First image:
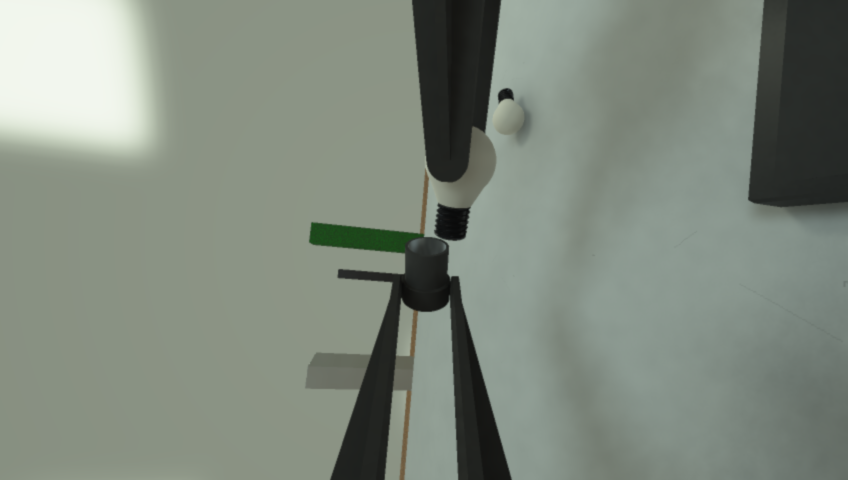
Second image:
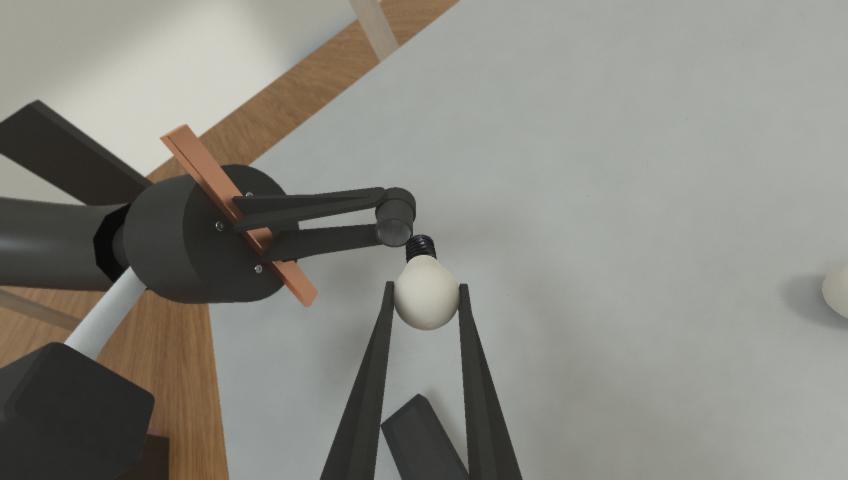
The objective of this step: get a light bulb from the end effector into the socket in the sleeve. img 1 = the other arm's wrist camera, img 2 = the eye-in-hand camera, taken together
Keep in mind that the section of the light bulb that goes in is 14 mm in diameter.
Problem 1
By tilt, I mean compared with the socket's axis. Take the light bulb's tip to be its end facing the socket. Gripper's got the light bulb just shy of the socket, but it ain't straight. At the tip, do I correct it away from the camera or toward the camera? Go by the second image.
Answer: Away
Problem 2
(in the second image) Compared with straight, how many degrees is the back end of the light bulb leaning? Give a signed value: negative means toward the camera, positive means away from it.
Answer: +3°
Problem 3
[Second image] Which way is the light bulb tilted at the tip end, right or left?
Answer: Left
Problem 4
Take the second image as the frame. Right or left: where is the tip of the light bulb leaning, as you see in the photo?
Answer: left
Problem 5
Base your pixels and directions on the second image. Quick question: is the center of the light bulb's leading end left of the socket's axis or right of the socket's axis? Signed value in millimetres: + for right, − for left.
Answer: 12.0
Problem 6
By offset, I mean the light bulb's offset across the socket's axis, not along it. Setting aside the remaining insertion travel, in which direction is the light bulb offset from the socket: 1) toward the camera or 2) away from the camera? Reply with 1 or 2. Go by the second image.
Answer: 2
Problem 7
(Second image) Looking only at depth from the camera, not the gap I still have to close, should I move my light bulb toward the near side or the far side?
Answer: Toward the near side.
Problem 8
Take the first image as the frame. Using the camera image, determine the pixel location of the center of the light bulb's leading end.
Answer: (449, 234)
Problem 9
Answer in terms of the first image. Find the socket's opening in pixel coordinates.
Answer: (427, 246)
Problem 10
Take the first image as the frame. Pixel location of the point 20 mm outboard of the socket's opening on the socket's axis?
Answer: (428, 197)
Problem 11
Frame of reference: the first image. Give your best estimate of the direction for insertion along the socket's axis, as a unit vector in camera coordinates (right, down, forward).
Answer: [-0.02, 0.90, 0.43]
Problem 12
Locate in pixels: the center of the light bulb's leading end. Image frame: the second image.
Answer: (419, 244)
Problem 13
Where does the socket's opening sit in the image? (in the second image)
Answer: (394, 233)
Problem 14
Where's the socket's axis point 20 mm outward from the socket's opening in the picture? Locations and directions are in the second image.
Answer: (392, 263)
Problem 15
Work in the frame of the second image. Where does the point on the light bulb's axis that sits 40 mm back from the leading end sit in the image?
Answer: (429, 315)
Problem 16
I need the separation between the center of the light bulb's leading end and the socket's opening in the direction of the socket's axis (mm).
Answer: 0.9 mm
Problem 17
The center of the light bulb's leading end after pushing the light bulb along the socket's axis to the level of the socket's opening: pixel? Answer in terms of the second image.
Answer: (419, 243)
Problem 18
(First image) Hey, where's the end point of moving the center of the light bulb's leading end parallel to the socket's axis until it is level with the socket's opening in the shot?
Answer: (449, 236)
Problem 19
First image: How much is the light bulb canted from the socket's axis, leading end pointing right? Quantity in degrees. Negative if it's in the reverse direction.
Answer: -4
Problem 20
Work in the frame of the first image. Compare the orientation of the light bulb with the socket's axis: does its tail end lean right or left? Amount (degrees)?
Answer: Right, 4°
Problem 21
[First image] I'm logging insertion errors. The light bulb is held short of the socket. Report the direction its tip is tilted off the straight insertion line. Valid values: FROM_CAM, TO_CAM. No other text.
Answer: TO_CAM
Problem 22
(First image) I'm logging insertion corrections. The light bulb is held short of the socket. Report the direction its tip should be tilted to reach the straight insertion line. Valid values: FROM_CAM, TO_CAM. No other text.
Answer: FROM_CAM
